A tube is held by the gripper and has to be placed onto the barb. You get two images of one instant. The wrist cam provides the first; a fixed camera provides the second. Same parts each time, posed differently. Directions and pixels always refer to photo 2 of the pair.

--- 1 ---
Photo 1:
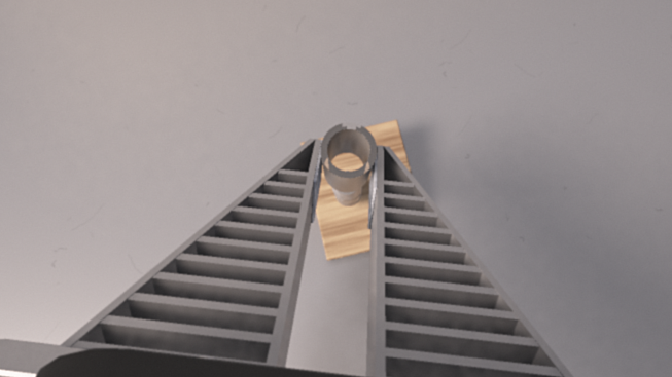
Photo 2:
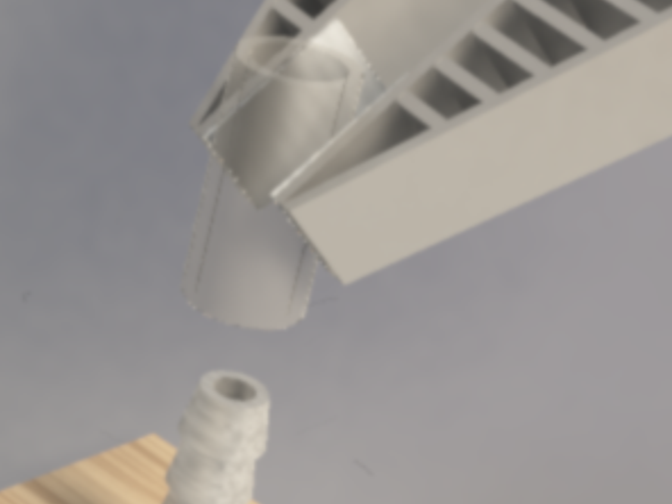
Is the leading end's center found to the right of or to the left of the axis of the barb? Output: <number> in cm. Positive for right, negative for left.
-0.2
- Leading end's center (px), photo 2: (242, 300)
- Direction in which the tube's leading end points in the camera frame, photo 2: [-0.15, 0.89, 0.43]
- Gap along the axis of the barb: 1.2 cm

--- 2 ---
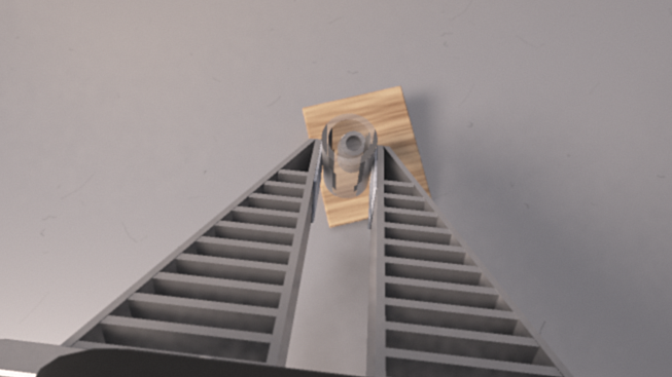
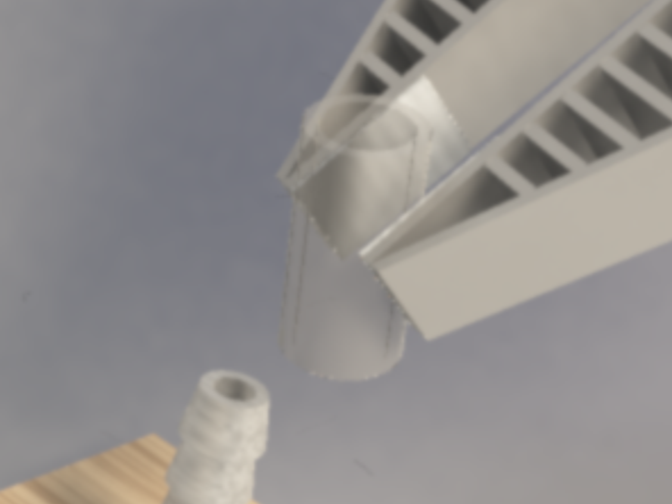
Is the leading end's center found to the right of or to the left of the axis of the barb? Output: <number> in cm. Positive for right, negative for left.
1.0
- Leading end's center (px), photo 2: (339, 346)
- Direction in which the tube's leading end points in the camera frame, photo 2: [-0.01, 0.85, 0.53]
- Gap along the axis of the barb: 0.6 cm

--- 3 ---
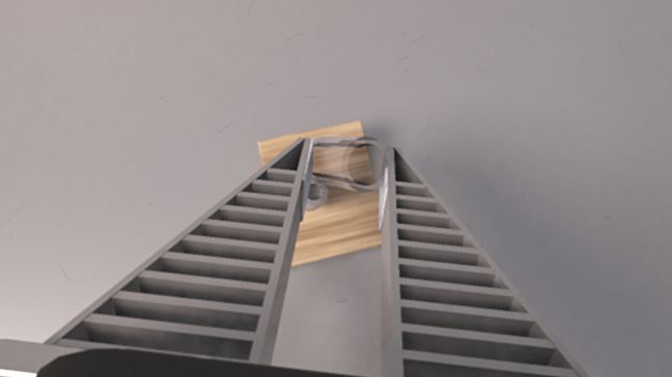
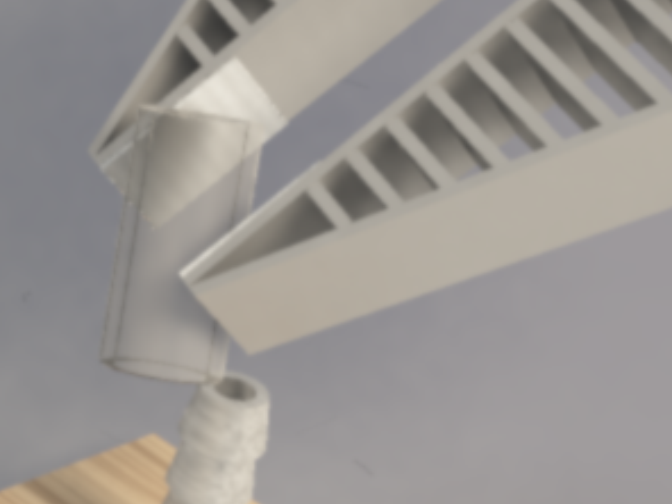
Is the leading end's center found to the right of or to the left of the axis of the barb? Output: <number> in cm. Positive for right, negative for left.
-0.9
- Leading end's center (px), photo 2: (160, 370)
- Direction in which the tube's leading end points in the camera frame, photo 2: [-0.14, 0.98, 0.12]
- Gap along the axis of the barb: 0.3 cm

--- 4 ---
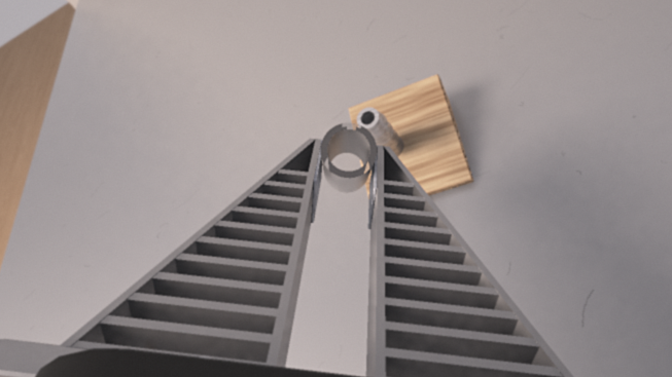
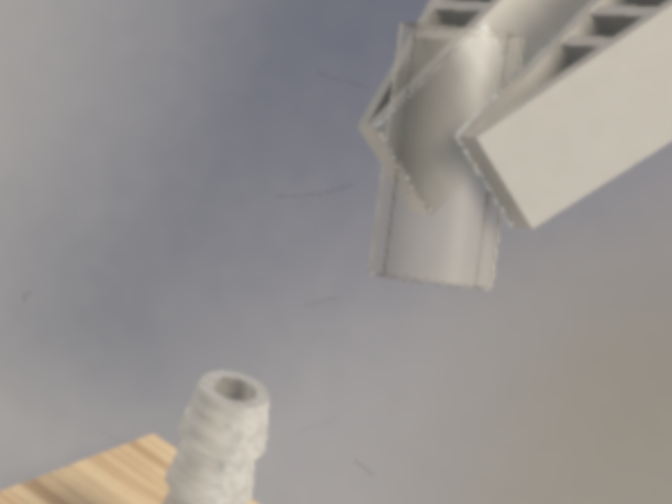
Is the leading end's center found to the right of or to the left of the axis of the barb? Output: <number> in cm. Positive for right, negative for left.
1.8
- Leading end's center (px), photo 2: (429, 281)
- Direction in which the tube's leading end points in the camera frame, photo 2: [-0.12, 0.99, 0.05]
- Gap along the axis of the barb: 1.3 cm

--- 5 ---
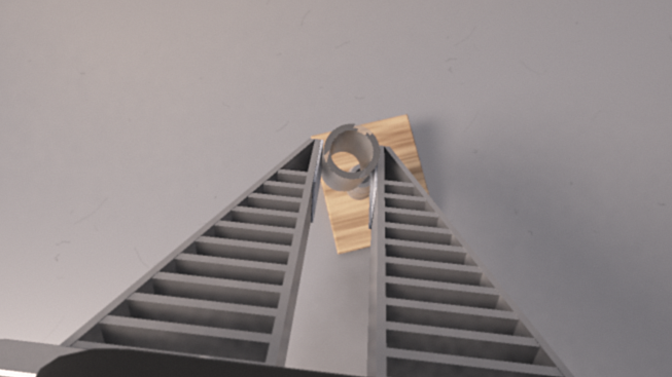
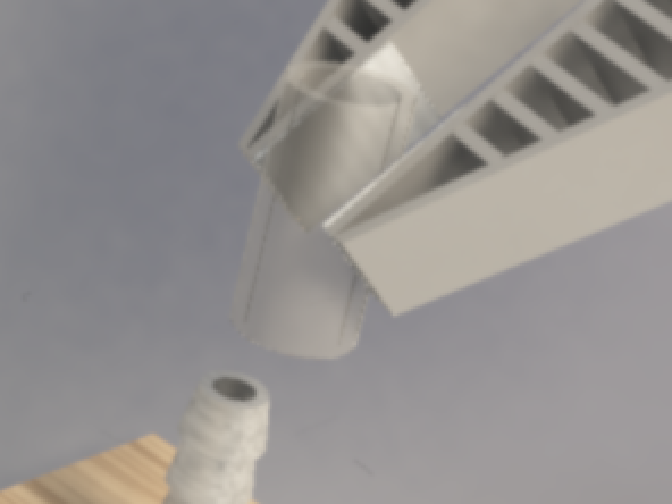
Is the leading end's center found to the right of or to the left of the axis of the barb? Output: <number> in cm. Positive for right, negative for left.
0.5
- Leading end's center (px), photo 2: (292, 330)
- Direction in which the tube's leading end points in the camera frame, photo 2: [-0.15, 0.90, 0.40]
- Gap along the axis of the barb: 1.2 cm
